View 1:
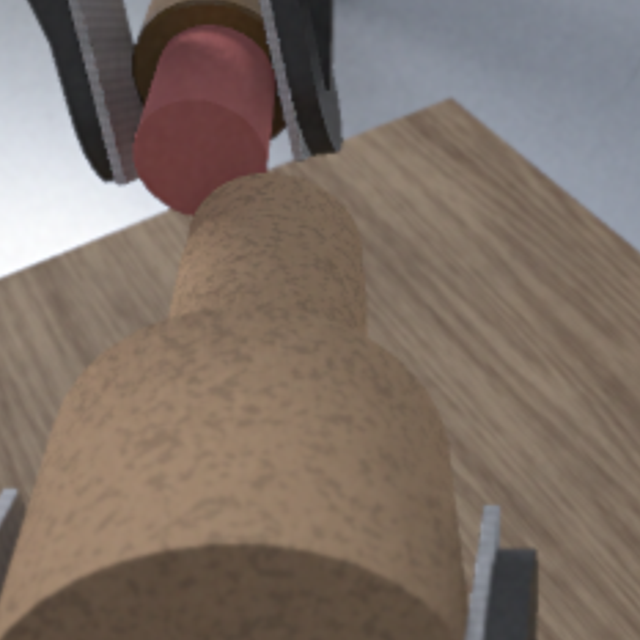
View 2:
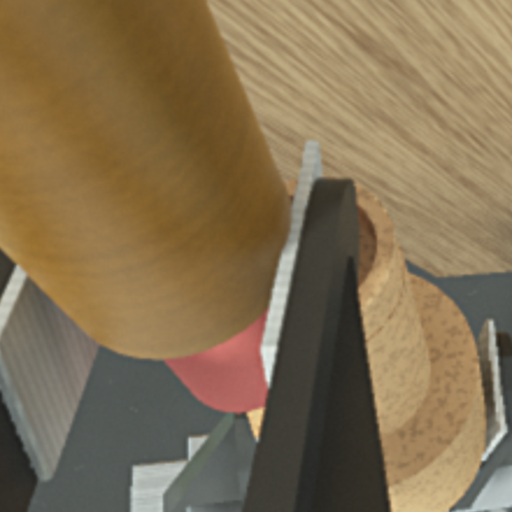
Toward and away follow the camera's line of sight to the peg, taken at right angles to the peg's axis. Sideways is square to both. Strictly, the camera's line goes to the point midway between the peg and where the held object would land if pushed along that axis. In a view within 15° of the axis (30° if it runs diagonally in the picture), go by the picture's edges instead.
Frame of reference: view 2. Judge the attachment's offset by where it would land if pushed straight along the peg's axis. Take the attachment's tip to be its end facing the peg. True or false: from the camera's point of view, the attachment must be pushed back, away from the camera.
False
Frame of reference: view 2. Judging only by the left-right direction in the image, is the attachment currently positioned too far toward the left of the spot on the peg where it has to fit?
No
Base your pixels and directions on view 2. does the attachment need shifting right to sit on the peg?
no
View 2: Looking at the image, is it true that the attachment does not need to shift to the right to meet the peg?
Yes
